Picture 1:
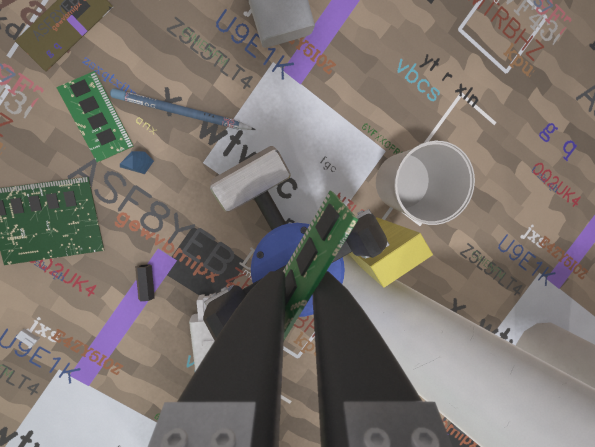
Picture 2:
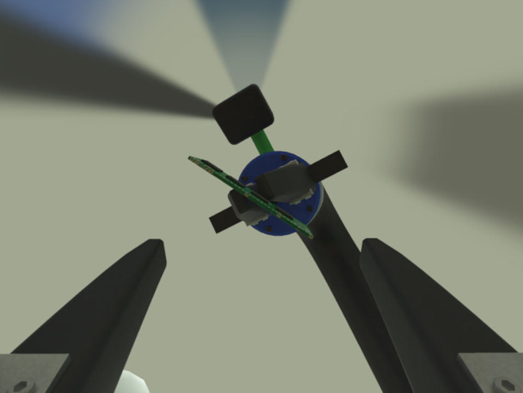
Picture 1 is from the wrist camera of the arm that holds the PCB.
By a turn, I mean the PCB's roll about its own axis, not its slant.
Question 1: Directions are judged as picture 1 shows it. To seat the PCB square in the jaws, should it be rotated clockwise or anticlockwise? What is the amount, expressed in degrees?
anticlockwise, 29.5 degrees
